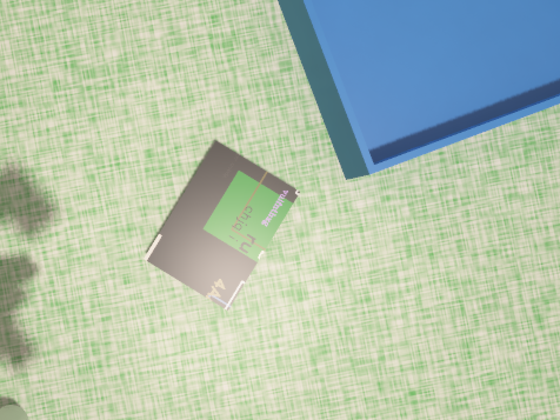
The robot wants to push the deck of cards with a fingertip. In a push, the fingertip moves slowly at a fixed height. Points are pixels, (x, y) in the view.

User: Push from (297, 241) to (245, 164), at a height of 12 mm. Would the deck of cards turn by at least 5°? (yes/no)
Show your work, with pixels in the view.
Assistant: In the view, it goes mostly up.
The center of mass is at (221, 224).
The push's line passes right of the center of mass.
Pushing up, right of the center of mass, turns it counterclockwise.
Answer: yes
